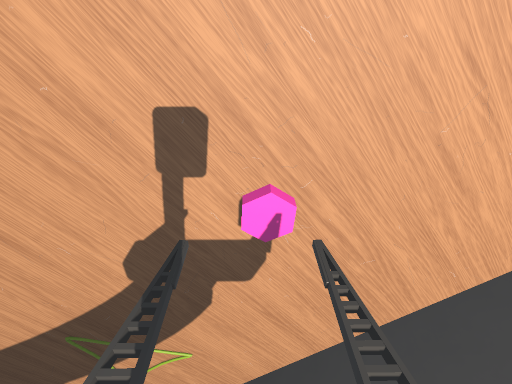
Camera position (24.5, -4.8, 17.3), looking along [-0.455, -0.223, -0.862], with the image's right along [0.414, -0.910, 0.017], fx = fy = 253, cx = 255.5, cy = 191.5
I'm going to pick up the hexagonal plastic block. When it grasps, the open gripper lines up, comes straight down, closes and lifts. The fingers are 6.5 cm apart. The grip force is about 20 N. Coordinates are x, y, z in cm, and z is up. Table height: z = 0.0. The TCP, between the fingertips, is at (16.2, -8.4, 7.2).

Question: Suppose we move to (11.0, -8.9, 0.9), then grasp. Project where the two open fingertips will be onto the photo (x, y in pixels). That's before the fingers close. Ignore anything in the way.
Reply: (192, 236) and (270, 236)

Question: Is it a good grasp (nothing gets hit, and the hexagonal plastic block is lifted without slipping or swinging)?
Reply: No

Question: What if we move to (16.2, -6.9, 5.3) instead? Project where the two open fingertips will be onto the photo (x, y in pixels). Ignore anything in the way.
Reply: (169, 213) and (283, 212)

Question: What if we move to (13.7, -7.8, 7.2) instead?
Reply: (164, 270) and (279, 270)

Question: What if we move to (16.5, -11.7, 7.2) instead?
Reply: (247, 257) and (365, 256)
